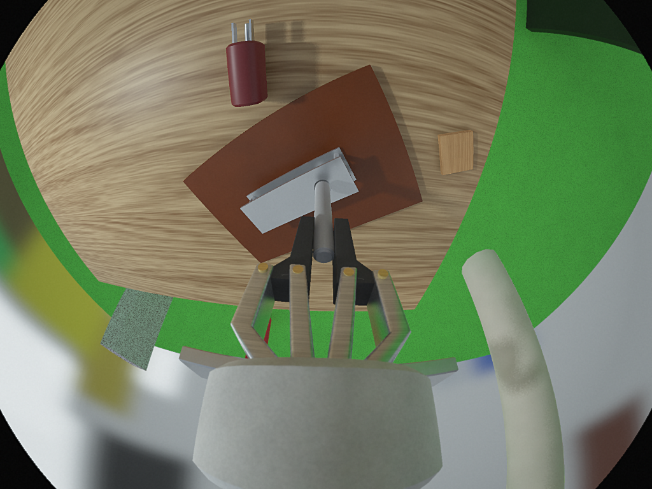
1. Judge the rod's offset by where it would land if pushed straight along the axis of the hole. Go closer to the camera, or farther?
Farther.

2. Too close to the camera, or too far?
Too close.

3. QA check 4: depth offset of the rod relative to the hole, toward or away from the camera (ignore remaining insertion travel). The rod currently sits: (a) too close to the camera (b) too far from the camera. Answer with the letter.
a

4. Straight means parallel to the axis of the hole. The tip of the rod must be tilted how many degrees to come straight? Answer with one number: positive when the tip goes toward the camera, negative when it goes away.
+3°

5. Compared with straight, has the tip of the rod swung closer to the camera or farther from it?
farther

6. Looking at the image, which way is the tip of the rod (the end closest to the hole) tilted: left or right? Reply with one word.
left
